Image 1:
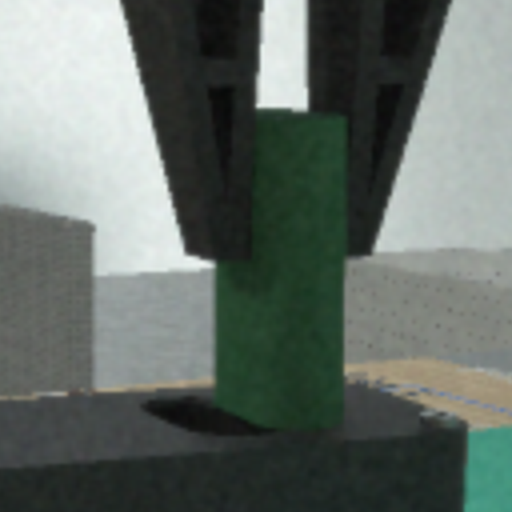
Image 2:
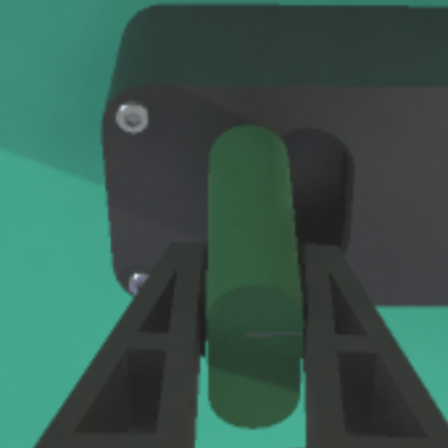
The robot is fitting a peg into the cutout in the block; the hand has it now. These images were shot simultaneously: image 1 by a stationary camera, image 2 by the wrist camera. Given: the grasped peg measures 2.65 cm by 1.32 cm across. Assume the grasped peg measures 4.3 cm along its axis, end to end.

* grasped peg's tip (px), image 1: (278, 411)
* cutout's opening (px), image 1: (212, 415)
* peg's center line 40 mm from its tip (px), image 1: (277, 135)
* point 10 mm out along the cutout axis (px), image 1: (214, 347)
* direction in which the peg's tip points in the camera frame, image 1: [0.02, 0.96, 0.28]
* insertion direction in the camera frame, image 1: [-0.01, 0.96, 0.27]
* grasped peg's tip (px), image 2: (248, 193)
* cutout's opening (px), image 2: (304, 204)
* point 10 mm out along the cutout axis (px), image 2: (305, 238)
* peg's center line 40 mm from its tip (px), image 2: (254, 346)
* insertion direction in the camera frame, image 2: [0.00, -0.58, 0.81]
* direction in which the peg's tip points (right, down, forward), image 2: [-0.04, -0.59, 0.81]
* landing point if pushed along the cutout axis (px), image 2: (248, 192)
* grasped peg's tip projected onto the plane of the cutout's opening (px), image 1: (278, 414)

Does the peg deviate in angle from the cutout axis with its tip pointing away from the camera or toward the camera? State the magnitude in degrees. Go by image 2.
0°

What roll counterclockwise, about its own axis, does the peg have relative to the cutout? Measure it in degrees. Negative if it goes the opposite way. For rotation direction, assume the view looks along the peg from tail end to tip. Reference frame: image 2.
0

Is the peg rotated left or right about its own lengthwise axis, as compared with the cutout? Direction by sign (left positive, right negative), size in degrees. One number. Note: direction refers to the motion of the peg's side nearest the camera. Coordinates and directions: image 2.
0

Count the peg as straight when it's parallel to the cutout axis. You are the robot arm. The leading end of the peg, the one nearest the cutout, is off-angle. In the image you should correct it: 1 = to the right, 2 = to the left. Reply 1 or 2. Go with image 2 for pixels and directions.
1

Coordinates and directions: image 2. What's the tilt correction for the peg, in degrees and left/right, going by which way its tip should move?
2° right

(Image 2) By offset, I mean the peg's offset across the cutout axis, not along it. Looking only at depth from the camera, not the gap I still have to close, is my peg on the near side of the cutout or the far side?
It's on the near side.
